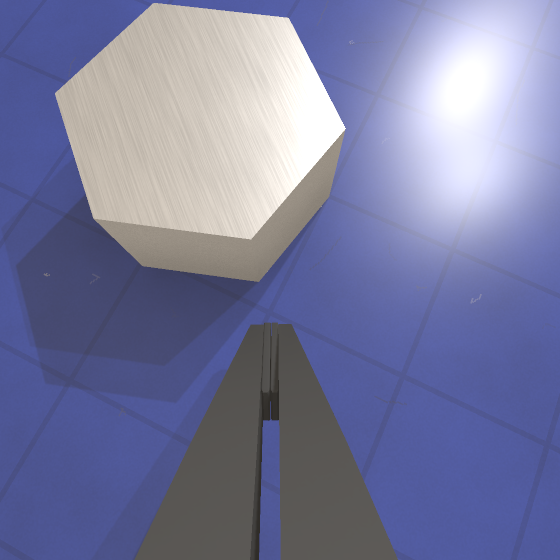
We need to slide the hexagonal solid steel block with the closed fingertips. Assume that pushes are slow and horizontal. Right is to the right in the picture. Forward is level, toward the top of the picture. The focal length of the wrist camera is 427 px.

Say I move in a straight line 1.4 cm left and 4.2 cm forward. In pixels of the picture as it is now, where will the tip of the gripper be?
[232, 218]

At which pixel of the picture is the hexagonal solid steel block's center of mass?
[209, 151]

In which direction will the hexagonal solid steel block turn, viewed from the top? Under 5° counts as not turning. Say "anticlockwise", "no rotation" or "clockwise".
no rotation
